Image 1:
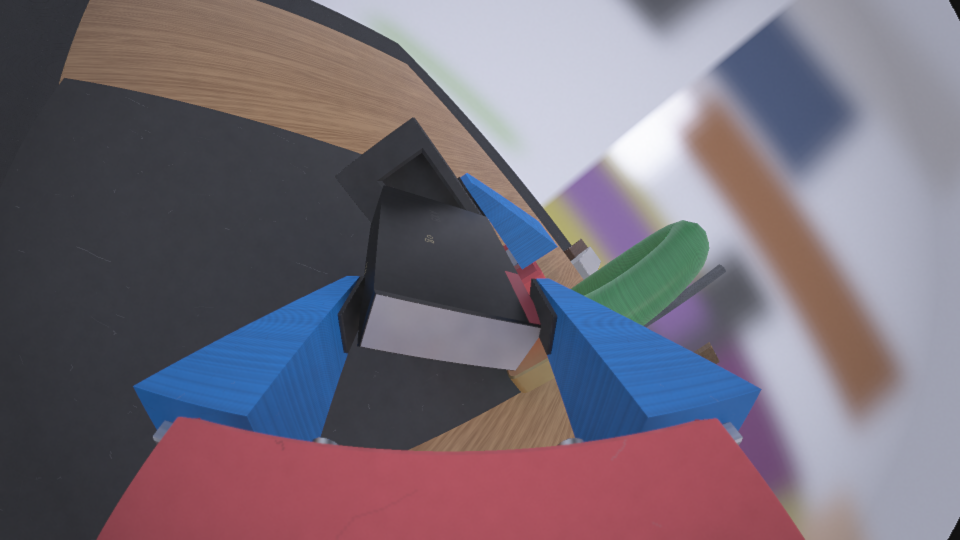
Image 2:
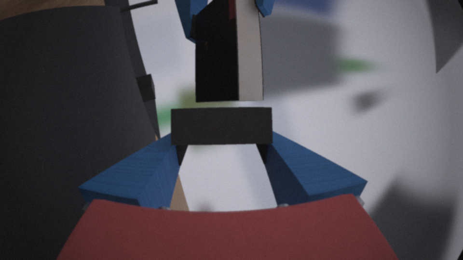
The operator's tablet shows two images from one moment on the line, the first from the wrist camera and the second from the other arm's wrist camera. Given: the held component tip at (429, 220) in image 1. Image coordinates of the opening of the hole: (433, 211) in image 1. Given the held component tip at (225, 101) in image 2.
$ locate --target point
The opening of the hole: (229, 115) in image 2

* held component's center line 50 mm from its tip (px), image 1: (439, 271)
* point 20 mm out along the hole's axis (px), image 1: (433, 221)
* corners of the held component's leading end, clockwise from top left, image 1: (383, 185), (485, 217), (469, 250), (371, 223)
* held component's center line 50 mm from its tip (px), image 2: (224, 41)
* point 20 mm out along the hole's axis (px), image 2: (228, 91)
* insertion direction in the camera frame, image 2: [0.02, 1.00, -0.02]
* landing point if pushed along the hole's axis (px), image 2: (225, 115)
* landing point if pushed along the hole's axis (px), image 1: (429, 214)
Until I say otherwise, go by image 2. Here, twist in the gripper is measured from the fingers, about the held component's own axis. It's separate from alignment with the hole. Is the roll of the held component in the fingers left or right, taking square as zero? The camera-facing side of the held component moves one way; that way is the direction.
left
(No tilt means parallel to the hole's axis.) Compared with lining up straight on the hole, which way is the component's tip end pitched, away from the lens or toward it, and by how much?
Away from the lens, 10°
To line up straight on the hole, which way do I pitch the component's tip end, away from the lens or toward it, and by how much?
Toward the lens, 10°
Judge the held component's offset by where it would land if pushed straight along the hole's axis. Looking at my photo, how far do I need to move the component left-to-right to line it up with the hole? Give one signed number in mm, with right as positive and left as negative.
+3.0 mm
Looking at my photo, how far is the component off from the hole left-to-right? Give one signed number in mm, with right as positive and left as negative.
-3.0 mm
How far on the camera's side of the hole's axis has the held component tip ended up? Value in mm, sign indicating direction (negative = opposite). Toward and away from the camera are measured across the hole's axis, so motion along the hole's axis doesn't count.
0.2
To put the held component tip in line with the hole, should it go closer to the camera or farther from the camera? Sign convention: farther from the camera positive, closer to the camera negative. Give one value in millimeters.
0.2
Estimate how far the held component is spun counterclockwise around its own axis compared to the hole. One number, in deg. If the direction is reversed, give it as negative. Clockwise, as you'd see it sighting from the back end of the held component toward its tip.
35
